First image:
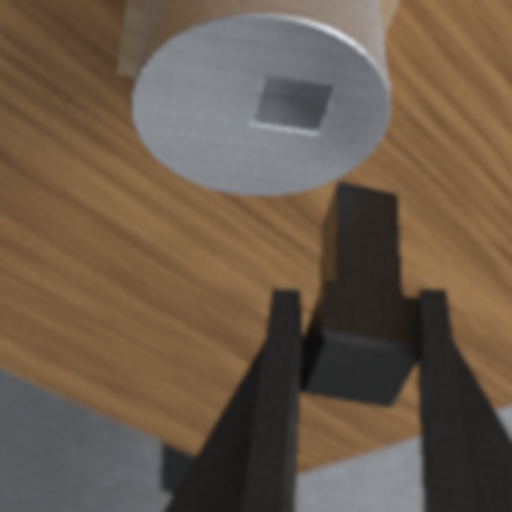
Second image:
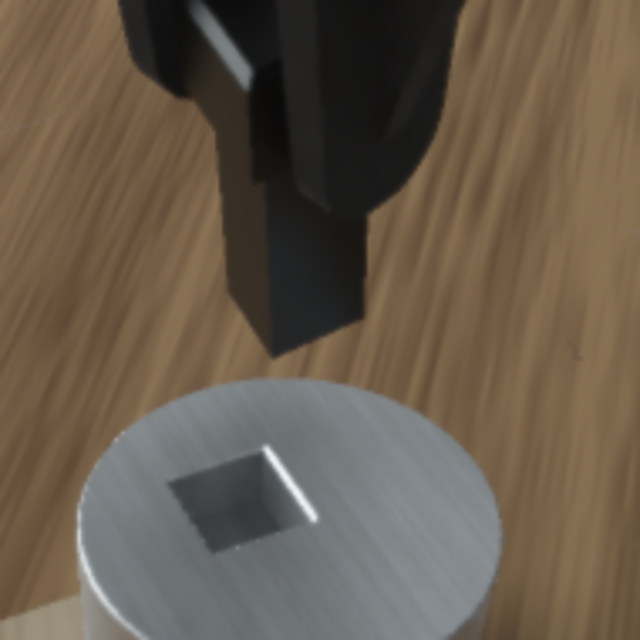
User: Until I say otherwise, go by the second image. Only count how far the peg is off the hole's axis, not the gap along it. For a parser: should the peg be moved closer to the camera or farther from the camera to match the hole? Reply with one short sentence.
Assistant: It should be moved closer to the camera.

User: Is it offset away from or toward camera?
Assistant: Away

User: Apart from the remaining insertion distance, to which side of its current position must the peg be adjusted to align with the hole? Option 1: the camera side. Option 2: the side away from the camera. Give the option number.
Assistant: 1

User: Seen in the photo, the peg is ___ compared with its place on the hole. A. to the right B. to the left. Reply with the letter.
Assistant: A

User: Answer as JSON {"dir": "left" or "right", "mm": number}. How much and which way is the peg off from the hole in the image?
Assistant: {"dir": "right", "mm": 5}

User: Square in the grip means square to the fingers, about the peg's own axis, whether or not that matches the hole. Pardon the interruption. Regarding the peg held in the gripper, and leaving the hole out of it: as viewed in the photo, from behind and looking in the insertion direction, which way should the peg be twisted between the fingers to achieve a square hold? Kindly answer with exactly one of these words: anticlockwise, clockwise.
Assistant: anticlockwise

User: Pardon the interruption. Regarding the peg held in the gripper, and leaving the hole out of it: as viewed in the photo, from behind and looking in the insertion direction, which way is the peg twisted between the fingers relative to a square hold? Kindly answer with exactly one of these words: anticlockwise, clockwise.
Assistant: clockwise

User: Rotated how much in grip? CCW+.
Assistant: -16°

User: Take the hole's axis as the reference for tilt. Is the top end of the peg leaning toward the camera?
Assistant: Yes

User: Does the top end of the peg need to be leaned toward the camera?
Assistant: No

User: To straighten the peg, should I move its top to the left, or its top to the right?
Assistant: Top to the right

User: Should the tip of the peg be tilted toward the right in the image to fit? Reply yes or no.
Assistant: no

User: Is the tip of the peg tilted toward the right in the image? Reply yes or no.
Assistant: yes
